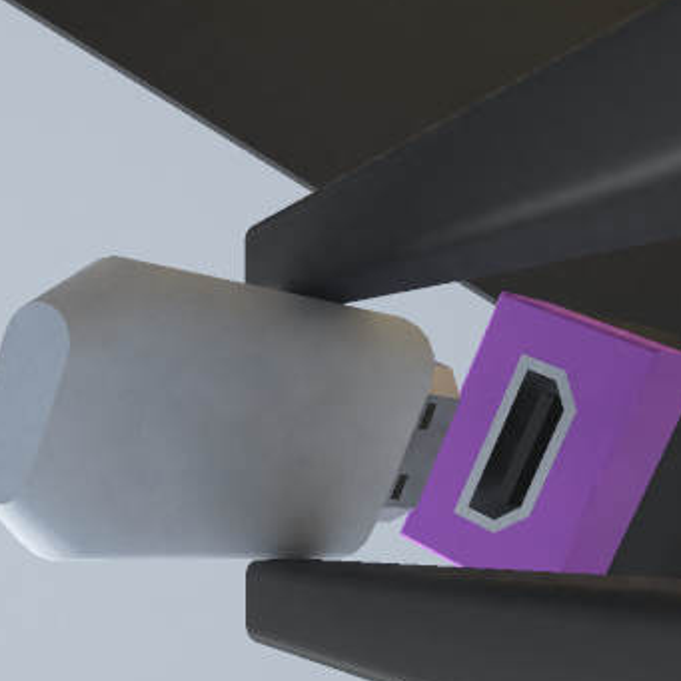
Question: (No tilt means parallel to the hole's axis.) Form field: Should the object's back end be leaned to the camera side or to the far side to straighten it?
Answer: The back end should be leaned 1.9° to the far side.
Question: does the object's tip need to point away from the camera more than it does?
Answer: no
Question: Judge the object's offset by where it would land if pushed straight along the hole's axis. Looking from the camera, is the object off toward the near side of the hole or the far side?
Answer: Near side
